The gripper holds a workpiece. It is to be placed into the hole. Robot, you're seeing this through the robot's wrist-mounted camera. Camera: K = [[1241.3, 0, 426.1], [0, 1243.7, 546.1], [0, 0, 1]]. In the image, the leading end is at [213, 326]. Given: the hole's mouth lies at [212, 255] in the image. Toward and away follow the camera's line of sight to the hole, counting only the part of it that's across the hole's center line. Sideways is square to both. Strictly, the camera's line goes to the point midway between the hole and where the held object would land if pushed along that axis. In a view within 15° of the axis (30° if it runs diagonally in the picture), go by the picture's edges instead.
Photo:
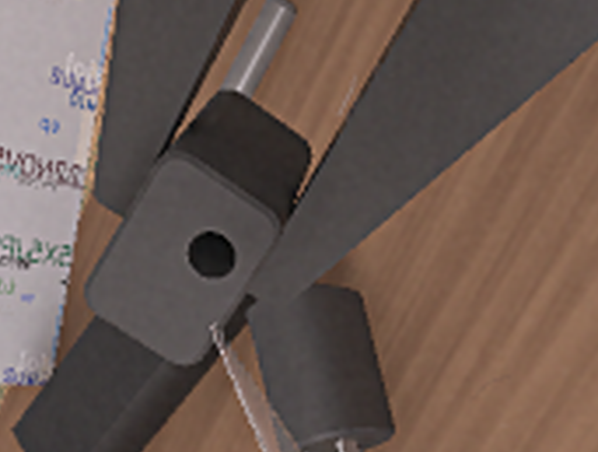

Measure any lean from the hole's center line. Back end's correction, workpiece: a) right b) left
b

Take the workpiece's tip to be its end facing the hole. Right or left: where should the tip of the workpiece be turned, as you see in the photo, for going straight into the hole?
right

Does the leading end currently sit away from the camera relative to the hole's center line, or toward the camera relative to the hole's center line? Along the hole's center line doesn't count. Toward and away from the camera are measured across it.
away

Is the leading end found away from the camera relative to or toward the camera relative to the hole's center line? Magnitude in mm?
away, 3.7 mm
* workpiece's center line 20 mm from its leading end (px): [249, 392]
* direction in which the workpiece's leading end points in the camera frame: [-0.38, -0.59, 0.71]
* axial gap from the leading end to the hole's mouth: 17.0 mm
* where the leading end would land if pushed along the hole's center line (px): [230, 289]
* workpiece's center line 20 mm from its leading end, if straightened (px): [189, 377]
